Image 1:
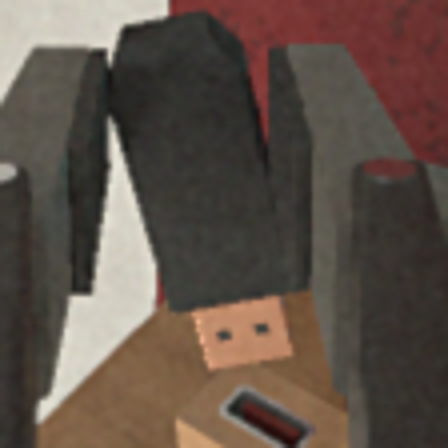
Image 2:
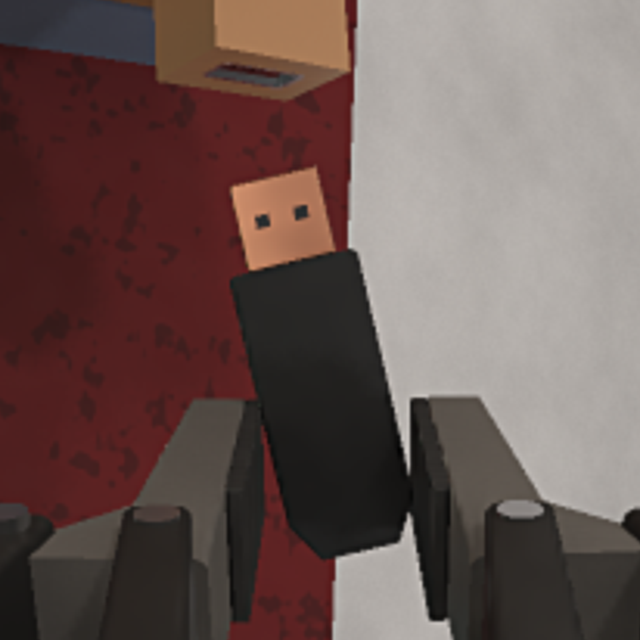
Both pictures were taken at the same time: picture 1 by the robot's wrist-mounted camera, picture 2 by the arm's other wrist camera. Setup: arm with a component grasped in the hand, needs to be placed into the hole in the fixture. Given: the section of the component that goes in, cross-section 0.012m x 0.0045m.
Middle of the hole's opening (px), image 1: (267, 419)
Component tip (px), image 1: (251, 352)
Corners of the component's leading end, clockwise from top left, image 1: (209, 348), (292, 334), (294, 356), (209, 371)
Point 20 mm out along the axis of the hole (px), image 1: (262, 325)
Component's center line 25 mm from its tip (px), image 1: (212, 207)
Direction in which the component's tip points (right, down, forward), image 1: [0.22, 0.88, 0.41]
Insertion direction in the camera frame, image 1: [0.06, 0.84, 0.54]
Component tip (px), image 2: (272, 177)
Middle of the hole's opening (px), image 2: (253, 75)
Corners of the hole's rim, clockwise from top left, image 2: (206, 75), (226, 63), (300, 76), (279, 86)
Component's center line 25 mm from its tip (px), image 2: (314, 356)
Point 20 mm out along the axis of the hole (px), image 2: (262, 215)
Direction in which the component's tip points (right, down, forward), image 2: [-0.23, -0.97, -0.05]
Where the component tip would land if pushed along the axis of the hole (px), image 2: (266, 74)
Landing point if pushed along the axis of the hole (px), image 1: (255, 421)
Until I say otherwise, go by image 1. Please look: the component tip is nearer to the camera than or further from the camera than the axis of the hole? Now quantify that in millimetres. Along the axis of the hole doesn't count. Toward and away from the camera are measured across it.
Nearer, 0.2 mm
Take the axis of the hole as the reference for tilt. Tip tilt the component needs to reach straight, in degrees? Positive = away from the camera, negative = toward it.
+7.9°
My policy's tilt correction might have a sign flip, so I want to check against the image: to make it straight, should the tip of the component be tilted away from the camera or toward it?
The tip should be tilted away from the camera.
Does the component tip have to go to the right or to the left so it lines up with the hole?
Right
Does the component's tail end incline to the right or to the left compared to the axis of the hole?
Left
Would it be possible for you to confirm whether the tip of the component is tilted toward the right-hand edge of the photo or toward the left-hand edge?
It is tilted toward the right-hand edge.
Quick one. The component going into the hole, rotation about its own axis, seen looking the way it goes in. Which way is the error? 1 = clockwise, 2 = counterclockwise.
2
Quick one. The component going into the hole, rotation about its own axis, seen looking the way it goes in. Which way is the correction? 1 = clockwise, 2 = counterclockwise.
1
